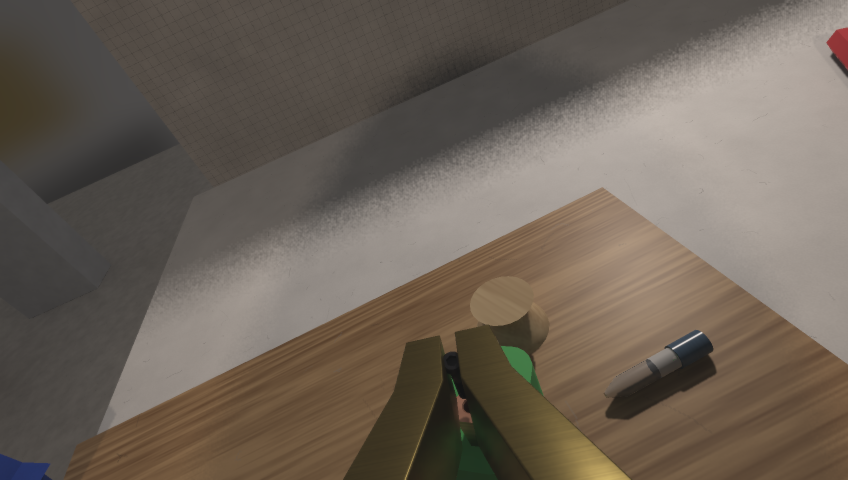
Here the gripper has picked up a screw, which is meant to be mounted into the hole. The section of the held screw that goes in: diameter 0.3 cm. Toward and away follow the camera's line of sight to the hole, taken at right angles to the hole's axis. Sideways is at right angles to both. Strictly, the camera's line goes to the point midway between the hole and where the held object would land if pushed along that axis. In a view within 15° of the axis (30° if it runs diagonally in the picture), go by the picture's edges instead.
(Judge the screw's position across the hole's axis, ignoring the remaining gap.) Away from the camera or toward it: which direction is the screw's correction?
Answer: Toward the camera.
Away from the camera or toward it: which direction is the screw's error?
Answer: Away from the camera.
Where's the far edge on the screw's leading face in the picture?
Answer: (461, 388)
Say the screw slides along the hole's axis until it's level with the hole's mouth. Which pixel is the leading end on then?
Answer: (468, 401)
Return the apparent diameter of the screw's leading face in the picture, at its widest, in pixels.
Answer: 12
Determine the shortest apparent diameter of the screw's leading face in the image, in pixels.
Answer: 12
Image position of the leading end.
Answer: (464, 393)
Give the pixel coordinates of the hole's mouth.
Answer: (469, 405)
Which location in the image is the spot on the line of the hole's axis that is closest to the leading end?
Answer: (465, 397)
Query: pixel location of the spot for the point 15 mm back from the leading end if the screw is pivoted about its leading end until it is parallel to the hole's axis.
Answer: (446, 359)
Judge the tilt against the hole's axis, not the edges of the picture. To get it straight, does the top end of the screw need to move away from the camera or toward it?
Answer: Away
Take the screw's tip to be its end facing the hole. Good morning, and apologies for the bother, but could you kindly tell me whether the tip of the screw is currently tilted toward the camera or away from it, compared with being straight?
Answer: Away
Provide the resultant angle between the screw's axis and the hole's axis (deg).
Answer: 15
